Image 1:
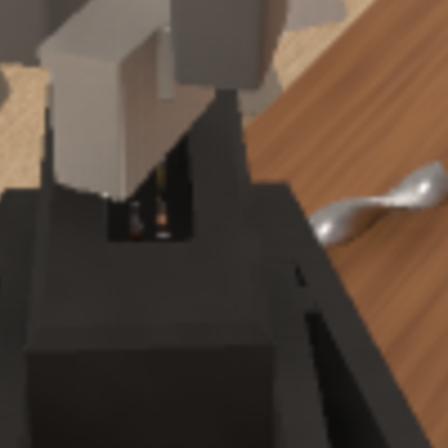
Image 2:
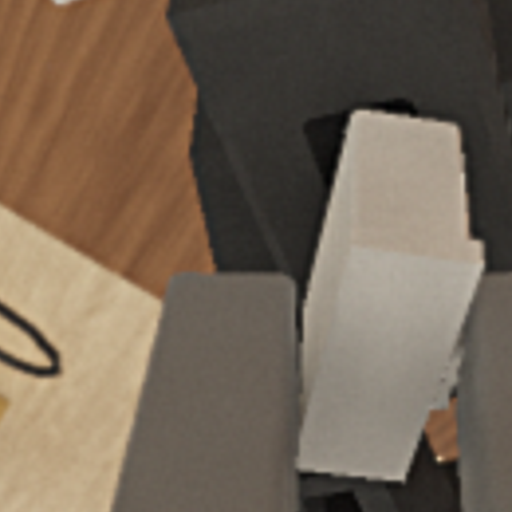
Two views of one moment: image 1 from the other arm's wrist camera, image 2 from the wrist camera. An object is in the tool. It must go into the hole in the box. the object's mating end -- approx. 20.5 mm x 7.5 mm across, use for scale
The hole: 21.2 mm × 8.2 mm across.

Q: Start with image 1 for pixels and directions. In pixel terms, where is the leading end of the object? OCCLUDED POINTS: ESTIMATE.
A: [138, 138]

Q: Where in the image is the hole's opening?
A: [148, 175]

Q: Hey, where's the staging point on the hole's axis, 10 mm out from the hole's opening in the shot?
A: [145, 82]

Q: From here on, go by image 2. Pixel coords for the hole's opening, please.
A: [394, 216]

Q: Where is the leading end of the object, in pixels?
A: [376, 224]

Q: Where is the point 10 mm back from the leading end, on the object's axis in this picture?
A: [378, 325]

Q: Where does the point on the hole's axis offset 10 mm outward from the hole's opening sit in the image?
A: [397, 313]

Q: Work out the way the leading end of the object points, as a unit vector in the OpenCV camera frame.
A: [0.00, -0.59, 0.80]

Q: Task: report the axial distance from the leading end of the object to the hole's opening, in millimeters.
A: 2.8

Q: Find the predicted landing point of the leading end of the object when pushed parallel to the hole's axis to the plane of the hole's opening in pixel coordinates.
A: [376, 198]

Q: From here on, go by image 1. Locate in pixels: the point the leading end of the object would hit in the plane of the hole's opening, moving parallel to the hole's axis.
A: [139, 163]

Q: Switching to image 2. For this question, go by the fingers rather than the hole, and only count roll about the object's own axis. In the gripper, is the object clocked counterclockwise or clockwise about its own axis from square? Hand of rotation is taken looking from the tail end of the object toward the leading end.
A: Clockwise

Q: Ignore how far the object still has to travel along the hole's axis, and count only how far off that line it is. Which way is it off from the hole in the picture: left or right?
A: Left

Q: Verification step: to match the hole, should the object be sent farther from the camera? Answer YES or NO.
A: YES

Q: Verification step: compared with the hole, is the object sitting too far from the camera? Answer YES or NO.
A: NO

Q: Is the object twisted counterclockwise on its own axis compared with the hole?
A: No

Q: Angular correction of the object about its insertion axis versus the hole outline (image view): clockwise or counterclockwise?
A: counterclockwise
